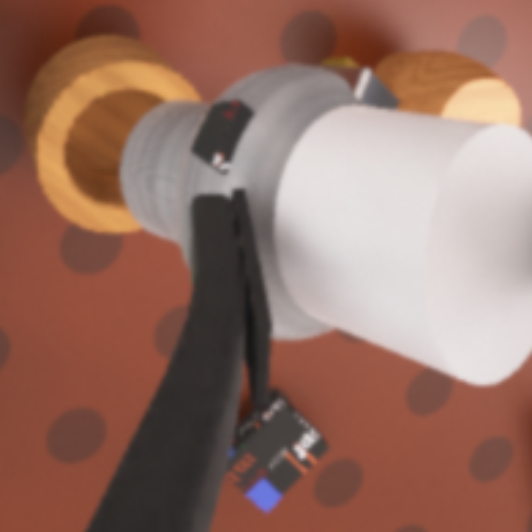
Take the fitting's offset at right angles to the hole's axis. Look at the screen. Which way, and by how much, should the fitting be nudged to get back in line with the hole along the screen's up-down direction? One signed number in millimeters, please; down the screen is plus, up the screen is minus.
+5 mm
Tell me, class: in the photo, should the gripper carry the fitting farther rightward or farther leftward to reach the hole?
It should carry it farther leftward.
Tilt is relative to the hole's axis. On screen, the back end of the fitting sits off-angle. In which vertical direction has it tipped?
Up
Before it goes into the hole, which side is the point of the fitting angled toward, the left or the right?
It's angled toward the left.
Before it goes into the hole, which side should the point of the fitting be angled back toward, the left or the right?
It should be angled back toward the right.
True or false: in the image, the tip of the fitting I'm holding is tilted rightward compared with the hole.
False
